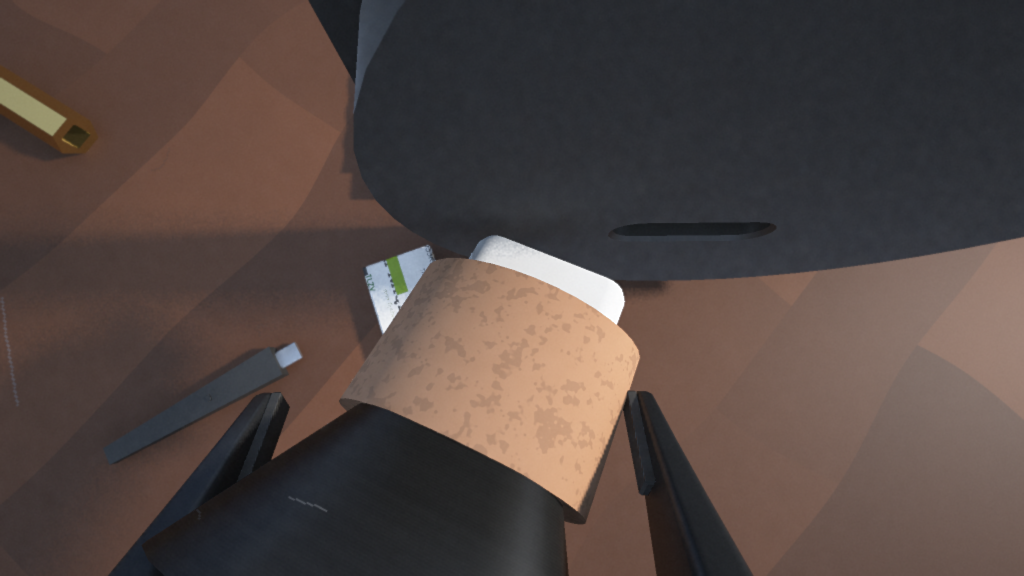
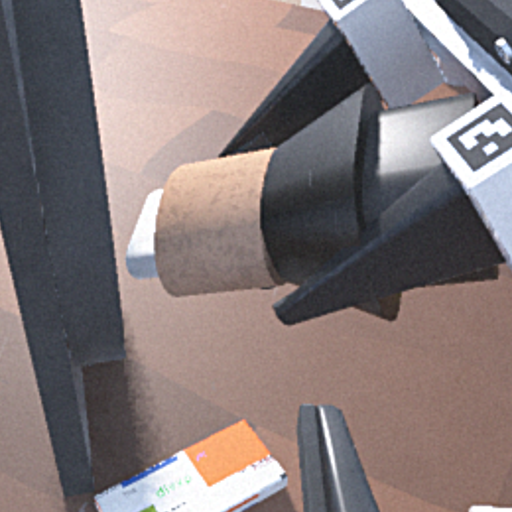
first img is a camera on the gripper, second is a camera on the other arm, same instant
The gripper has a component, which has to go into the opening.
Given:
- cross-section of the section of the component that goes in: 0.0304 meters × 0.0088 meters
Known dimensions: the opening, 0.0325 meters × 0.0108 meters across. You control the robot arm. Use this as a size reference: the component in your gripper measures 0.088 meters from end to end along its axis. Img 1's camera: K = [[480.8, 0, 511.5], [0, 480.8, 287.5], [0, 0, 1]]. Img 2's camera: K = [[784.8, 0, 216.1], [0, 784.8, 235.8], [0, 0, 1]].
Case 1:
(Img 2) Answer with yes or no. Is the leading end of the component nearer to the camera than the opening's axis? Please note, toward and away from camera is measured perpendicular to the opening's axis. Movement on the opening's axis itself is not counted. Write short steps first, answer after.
Img 2: leading end at [144, 234], opening at [101, 193]
Img 1: leading end at [551, 269], opening at [690, 232]
Let g be the gap along the axis, d the offset away from img 2's camera, and s the offset downward in img 2
s ≈ 13.1 mm
In img 2 it looks 9.9 mm out along the axis: 1.0 g - 0.02 d = 9.9
In img 1 it looks -25.7 mm across the axis (right is positive): 0.52 d - 0.85 s = -25.7
Solving: g = 9.3 mm, d = -28.0 mm
=> Yes

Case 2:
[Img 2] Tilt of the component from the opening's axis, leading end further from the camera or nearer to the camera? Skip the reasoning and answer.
Further

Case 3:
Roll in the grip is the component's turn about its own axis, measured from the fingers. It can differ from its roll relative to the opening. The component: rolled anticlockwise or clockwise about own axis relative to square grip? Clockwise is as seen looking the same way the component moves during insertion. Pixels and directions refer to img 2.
Clockwise

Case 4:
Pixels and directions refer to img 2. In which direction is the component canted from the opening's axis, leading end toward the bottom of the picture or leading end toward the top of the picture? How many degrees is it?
Down, 1°
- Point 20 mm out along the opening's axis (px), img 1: [697, 327]
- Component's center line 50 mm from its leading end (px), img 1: [422, 531]
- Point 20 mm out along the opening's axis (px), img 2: [166, 184]
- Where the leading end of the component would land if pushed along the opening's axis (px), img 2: [109, 239]
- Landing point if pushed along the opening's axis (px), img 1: [550, 223]

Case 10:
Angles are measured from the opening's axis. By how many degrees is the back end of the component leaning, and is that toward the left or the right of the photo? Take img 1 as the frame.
19°, toward the left.

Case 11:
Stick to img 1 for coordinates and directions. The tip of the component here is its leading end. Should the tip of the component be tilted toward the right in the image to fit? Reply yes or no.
no
